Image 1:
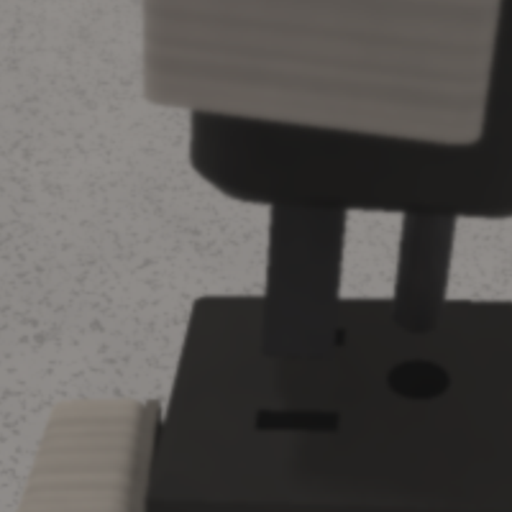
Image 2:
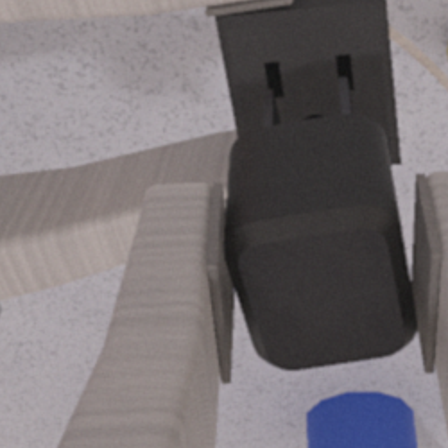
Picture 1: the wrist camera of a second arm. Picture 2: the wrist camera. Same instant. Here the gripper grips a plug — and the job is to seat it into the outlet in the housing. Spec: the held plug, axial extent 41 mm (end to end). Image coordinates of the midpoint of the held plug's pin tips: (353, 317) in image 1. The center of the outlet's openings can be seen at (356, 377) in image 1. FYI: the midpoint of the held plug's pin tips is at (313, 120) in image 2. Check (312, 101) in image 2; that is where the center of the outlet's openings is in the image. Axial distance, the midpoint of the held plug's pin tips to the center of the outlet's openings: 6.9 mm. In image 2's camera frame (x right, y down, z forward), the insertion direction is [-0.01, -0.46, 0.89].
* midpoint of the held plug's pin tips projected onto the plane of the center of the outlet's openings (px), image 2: (314, 99)
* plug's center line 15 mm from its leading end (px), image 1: (367, 174)

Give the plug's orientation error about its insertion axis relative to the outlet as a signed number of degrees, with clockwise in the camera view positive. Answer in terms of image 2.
-4°
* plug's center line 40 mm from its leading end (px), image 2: (324, 300)

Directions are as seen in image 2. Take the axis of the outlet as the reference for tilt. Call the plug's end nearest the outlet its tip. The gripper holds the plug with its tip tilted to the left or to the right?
The tip is tilted to the left.
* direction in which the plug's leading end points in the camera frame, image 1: [-0.07, 0.89, 0.46]

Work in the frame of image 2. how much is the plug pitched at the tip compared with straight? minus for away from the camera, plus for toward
+5°

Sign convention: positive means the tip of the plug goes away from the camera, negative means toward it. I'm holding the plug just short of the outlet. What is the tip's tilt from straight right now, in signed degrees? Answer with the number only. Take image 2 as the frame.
-5
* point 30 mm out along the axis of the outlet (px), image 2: (312, 205)

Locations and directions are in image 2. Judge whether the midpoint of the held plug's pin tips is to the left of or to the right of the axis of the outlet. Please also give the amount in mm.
right, 0.2 mm
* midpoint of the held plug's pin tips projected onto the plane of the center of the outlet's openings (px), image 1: (353, 376)
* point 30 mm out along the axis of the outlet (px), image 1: (353, 92)

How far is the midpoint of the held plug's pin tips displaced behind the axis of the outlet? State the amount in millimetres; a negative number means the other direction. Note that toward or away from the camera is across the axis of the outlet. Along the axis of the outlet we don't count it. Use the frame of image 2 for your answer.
-0.3
